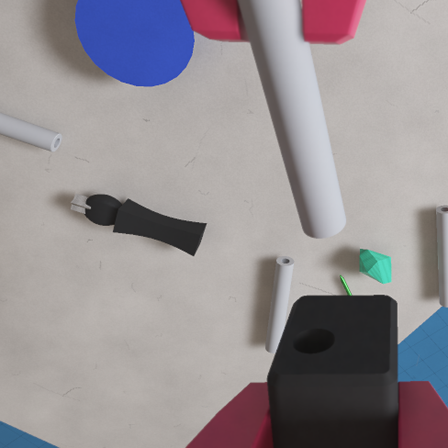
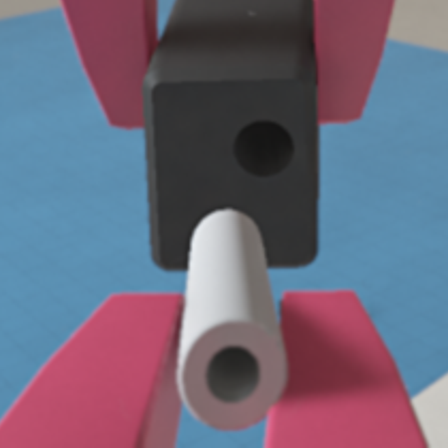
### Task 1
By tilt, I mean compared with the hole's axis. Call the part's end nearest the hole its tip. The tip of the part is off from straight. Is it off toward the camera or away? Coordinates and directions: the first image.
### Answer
away
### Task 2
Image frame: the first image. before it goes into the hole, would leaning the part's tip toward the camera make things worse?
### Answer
no
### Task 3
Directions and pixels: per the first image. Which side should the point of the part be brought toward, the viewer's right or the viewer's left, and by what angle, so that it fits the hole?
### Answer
The viewer's left, 8.5°
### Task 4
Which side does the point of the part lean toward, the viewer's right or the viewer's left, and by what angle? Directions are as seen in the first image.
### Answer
The viewer's right, 8.5°
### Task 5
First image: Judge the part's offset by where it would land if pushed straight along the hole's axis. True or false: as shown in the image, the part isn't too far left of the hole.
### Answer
True
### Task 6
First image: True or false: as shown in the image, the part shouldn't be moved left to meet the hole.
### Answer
False
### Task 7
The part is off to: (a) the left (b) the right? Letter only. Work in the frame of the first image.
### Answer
b
